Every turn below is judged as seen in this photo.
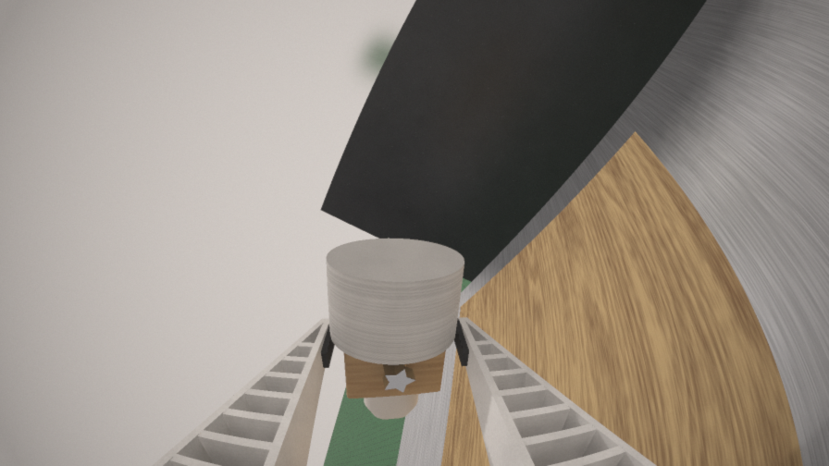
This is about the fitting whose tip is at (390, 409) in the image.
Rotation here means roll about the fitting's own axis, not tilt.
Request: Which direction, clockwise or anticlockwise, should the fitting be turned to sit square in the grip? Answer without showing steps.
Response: clockwise
